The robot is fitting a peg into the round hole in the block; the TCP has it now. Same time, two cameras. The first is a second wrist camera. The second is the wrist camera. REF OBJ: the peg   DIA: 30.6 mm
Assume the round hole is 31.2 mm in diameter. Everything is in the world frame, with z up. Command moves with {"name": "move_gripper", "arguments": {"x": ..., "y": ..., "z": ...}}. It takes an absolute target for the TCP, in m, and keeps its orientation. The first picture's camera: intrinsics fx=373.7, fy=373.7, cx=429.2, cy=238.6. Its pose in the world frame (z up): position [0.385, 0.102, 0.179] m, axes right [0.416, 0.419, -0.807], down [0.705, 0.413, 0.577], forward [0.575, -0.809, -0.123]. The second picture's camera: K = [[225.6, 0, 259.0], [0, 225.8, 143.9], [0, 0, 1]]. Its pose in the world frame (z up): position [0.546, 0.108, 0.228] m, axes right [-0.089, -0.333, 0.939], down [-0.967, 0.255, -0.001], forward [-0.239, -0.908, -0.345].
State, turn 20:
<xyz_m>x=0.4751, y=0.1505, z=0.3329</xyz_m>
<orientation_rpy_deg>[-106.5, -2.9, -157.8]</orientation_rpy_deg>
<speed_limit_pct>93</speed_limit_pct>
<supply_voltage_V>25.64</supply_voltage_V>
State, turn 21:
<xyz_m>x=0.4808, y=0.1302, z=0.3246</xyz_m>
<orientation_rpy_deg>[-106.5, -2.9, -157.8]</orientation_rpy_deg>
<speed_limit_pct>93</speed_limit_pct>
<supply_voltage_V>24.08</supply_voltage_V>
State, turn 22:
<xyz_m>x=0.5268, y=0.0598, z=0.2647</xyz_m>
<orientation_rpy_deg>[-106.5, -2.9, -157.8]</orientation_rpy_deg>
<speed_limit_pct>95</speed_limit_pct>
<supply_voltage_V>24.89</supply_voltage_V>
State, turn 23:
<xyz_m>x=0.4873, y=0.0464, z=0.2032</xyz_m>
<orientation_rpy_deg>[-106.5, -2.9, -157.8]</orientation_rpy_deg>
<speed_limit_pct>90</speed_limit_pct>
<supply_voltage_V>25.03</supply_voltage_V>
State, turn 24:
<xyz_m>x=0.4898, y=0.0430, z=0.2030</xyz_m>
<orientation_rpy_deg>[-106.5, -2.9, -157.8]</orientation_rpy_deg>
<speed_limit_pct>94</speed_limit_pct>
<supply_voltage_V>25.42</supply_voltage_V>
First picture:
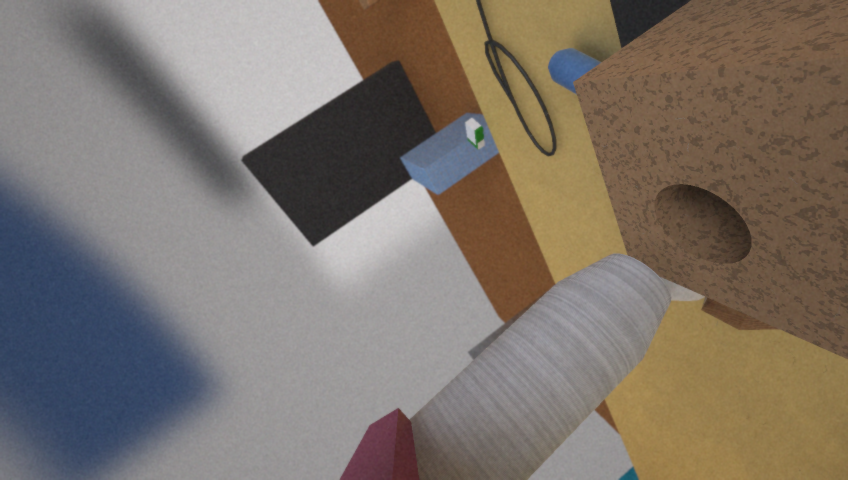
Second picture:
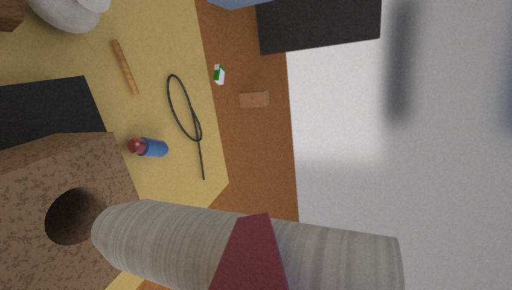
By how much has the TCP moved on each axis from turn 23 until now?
x=0.0025, y=-0.0034, z=-0.0002
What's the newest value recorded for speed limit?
94%
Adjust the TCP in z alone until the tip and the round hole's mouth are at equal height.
{"name": "move_gripper", "arguments": {"x": 0.4898, "y": 0.0430, "z": 0.1731}}
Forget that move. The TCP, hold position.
{"name": "move_gripper", "arguments": {"x": 0.4898, "y": 0.0430, "z": 0.2030}}
